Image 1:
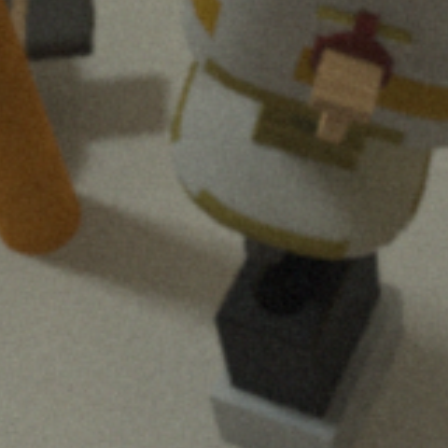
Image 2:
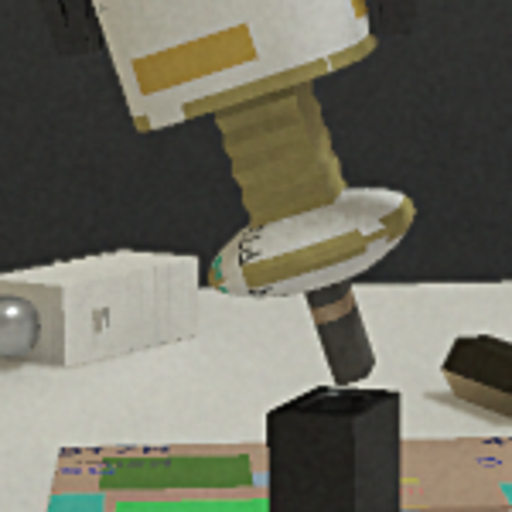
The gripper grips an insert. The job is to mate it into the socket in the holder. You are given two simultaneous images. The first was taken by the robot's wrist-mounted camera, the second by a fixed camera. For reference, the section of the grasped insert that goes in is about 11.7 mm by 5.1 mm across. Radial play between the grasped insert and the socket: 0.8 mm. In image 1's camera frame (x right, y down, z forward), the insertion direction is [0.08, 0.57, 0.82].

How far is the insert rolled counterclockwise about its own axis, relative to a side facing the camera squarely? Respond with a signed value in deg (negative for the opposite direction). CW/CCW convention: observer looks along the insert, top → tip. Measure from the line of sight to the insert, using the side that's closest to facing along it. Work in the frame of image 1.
+5
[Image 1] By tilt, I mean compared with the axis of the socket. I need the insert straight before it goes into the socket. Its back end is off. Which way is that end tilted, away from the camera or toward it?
Toward the camera.
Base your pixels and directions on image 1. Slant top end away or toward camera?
away
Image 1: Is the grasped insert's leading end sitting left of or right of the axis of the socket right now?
left
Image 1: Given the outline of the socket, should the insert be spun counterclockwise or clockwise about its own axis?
clockwise
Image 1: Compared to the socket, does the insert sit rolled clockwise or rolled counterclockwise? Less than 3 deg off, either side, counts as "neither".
counterclockwise
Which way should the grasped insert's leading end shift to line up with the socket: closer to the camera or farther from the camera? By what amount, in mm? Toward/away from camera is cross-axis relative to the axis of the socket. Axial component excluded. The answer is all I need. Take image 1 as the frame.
3.6 mm closer
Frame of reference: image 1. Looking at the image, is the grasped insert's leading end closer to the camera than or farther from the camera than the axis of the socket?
farther
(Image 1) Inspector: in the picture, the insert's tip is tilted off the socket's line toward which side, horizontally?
Left
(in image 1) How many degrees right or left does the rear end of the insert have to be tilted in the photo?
17° left.
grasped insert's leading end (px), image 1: [268, 226]
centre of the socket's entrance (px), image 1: [295, 267]
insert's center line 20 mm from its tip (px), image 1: [307, 127]
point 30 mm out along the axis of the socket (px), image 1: [270, 114]
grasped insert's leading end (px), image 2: [356, 374]
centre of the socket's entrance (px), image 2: [334, 400]
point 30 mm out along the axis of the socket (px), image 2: [332, 184]
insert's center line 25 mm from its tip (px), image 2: [298, 202]
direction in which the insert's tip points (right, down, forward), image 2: [0.32, 0.93, 0.16]
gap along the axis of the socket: 4.2 mm
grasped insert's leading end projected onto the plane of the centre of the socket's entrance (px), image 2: [356, 404]
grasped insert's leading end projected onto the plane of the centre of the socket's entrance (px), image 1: [272, 245]
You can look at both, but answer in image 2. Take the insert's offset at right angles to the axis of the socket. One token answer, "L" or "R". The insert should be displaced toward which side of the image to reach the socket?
L
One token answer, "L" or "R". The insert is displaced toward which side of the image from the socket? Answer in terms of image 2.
R
